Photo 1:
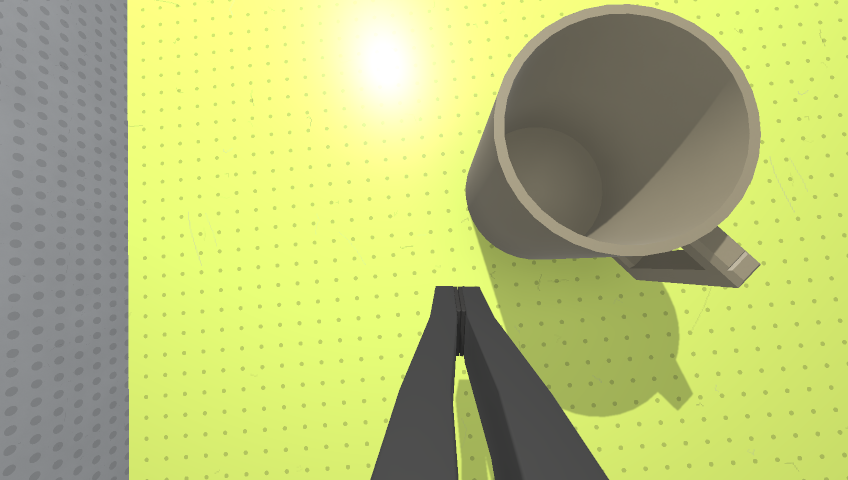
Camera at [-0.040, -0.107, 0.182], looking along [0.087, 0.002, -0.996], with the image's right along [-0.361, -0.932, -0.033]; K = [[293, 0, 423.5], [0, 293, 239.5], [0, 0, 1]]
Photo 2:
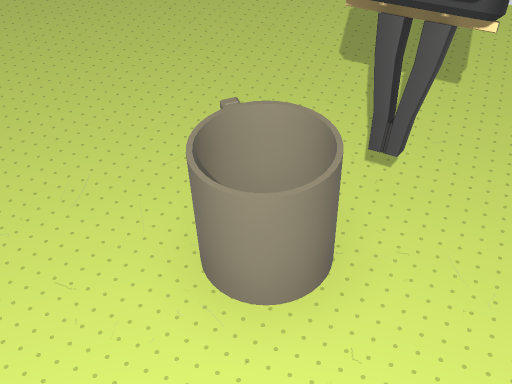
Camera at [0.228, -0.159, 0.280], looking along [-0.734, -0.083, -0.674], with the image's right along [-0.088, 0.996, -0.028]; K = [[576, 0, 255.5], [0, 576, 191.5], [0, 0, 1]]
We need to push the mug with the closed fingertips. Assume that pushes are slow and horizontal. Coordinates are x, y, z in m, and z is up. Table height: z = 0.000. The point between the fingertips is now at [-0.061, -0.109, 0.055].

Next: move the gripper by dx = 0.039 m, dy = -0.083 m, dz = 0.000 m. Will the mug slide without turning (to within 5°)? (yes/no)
yes
